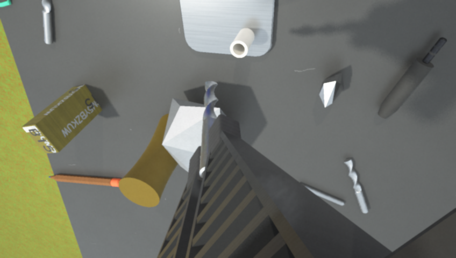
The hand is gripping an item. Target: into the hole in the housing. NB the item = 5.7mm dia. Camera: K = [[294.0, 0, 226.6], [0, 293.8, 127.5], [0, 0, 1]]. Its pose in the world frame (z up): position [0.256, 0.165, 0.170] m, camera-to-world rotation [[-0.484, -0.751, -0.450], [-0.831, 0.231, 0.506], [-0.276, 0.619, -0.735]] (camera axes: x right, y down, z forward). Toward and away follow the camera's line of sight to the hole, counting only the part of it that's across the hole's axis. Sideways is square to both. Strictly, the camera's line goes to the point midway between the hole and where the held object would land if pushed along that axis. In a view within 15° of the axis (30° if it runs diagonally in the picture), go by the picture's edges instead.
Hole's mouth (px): [238, 49]
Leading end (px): [211, 83]
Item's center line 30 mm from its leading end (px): [210, 120]
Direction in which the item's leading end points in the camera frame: [-0.04, -0.56, 0.83]
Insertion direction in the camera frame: [0.28, -0.62, 0.74]
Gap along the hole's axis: 40.4 mm
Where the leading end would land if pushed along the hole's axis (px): [234, 46]
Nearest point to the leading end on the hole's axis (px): [216, 87]
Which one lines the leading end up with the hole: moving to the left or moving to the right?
Right
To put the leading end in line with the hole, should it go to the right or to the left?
Right
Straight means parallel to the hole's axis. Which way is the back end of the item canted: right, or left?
It's canted right.
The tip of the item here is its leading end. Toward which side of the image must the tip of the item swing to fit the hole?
Right
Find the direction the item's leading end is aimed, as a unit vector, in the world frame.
[0.06, 0.32, -0.95]
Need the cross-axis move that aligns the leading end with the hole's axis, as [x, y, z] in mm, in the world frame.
[-2.6, -1.2, 0.0]
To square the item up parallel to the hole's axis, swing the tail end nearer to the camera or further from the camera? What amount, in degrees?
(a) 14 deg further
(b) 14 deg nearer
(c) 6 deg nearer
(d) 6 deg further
a
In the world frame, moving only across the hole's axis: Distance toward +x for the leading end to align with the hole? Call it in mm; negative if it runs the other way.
-2.6
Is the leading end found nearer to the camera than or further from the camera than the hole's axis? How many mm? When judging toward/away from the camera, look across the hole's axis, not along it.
Nearer, 0.3 mm
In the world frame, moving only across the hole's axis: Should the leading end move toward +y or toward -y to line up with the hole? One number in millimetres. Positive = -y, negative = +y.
1.2
